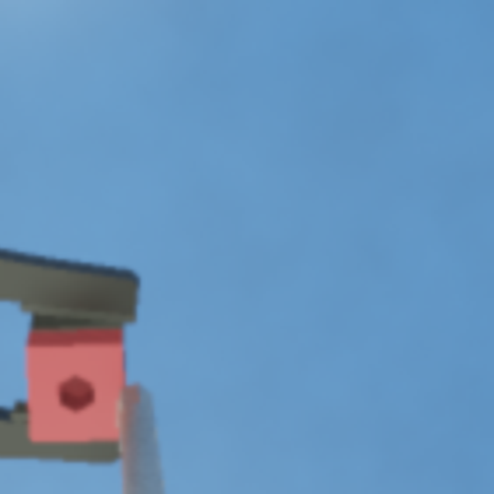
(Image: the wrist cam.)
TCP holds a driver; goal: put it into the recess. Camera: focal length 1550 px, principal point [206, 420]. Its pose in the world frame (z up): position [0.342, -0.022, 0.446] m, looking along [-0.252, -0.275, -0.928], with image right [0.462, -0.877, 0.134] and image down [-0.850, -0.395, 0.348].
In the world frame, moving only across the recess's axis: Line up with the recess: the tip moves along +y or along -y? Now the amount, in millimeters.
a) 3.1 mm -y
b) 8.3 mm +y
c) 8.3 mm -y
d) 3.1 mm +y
b
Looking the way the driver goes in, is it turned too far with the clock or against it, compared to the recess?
With it
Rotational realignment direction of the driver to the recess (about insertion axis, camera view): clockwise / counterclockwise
counterclockwise
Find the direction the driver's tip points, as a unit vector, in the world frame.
[0.04, -0.04, -1.00]
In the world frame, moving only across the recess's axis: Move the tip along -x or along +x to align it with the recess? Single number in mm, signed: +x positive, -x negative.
-4.3
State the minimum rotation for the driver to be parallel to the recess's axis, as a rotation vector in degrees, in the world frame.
[-2, -1, 0]
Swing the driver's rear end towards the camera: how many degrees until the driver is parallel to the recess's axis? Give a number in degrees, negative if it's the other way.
-0.2
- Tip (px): [134, 398]
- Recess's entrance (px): [76, 393]
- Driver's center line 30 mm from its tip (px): [142, 472]
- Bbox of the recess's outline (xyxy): [58, 375, 94, 411]
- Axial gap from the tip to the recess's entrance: 2.1 mm
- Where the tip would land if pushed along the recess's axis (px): [134, 393]
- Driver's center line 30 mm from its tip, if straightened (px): [134, 472]
